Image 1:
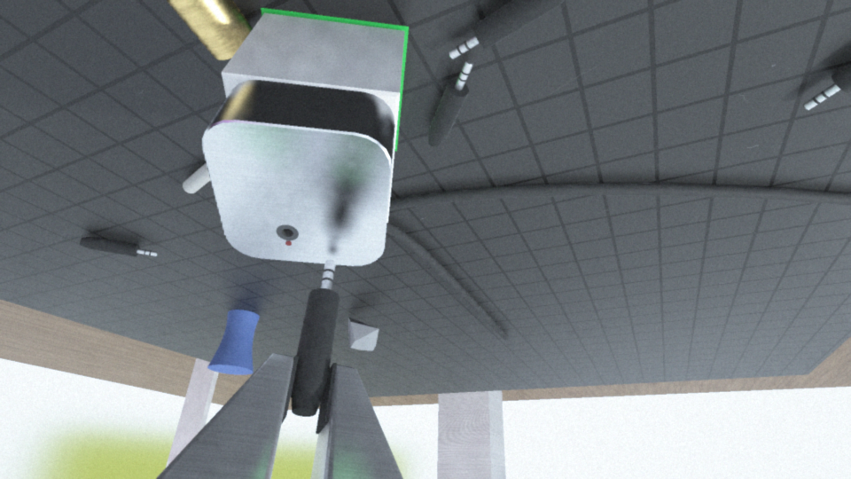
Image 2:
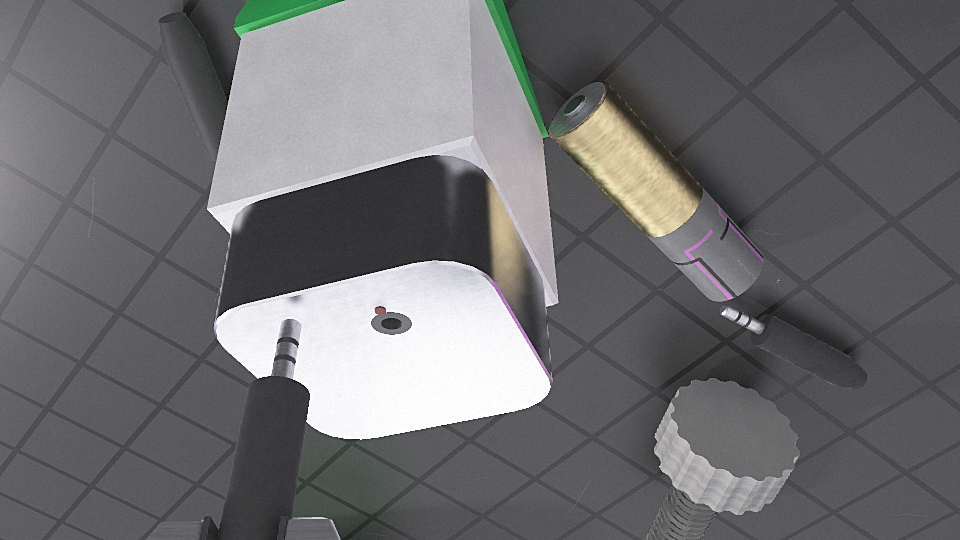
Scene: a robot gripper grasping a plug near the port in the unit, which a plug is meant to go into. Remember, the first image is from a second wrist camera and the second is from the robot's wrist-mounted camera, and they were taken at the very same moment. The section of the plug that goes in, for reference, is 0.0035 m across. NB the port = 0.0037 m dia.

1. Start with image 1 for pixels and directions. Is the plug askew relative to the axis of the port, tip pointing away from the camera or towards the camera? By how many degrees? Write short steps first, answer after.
If it were straight, the plug would be seen about 49° from end-on
It's seen about 53° from end-on
Its tail end leans 53 - 49 = 4° away from the camera, so its tip points towards the camera
Answer: towards, 4 degrees
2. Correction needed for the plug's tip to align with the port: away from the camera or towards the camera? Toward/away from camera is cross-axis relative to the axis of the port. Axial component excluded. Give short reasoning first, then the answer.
Image 1: tip at x=330, y=261, port at x=287, y=232
Image 2: tip at x=291, y=323, port at x=391, y=323
Let g be the gap along the axis, d the offset away from image 1's camera, and s the offset to the right in image 1
s ≈ 15.7 mm
In image 1 it looks 5.3 mm out along the axis: 0.72 g + 0.69 d - 0.05 s = 5.3
In image 2 it looks 0.4 mm out along the axis: 0.84 g - 0.54 d + 0.12 s = 0.4
Solving: g = 2.3 mm, d = 6.4 mm
Answer: towards
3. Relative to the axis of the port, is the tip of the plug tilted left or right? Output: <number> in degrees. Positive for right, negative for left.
-1
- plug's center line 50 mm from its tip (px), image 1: x=304, y=412
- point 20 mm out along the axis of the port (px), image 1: x=272, y=280
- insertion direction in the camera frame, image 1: [0.00, -0.70, 0.71]
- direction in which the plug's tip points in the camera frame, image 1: [0.00, -0.75, 0.66]
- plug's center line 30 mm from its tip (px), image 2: x=262, y=485
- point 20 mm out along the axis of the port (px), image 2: x=387, y=427
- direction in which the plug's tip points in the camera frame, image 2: [0.00, -0.75, 0.66]
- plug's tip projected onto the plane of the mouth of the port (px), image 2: x=292, y=311
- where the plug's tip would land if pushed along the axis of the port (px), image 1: x=331, y=256
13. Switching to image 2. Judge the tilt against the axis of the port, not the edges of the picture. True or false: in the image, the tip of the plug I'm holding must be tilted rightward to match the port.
False
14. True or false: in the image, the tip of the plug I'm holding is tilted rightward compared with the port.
True
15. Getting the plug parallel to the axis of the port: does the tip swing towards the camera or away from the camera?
towards
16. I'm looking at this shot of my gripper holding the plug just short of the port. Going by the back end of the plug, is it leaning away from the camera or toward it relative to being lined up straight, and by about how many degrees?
Toward the camera, 4°
